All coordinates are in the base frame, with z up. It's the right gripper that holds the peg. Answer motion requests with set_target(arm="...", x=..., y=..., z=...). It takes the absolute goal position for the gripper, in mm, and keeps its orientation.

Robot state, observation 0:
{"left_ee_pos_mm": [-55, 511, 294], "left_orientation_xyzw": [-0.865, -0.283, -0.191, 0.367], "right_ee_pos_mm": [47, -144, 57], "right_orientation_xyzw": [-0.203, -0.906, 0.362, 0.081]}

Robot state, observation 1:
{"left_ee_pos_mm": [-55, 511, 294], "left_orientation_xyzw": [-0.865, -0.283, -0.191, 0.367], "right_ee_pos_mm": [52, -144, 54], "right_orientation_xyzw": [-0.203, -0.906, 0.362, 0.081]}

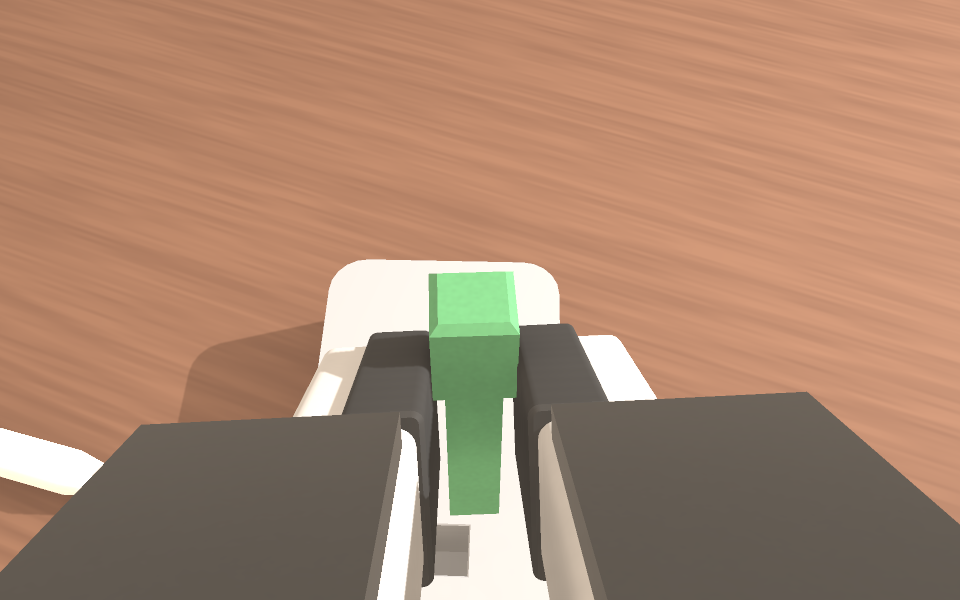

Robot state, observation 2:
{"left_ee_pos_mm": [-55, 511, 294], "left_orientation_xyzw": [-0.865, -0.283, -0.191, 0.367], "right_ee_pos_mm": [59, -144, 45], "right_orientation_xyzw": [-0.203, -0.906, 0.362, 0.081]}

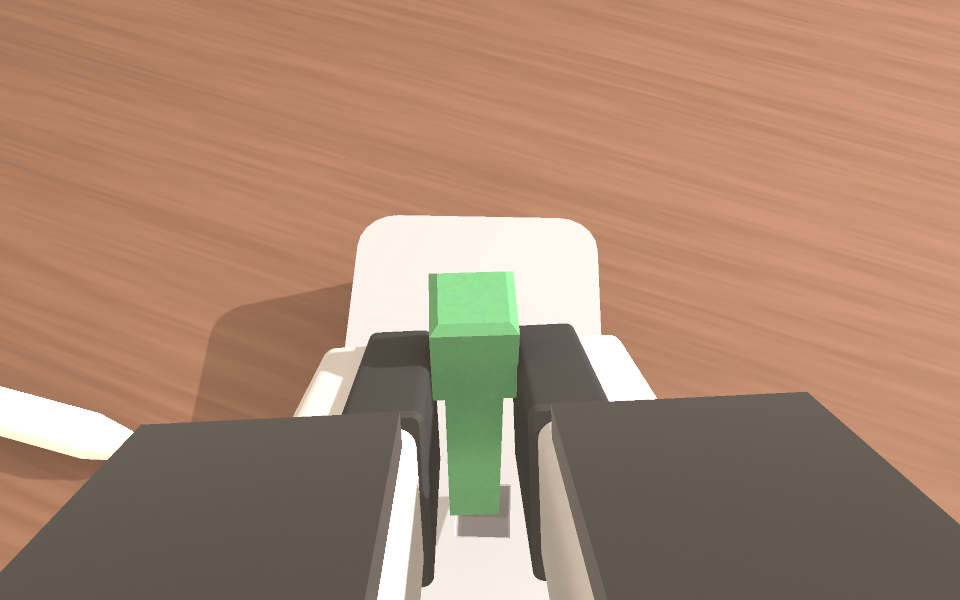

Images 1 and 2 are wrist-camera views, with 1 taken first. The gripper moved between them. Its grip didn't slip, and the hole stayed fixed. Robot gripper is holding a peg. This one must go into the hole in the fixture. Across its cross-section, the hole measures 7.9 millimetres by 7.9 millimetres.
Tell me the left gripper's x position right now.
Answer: -55 mm

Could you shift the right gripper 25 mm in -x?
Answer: set_target(arm="right", x=34, y=-144, z=45)
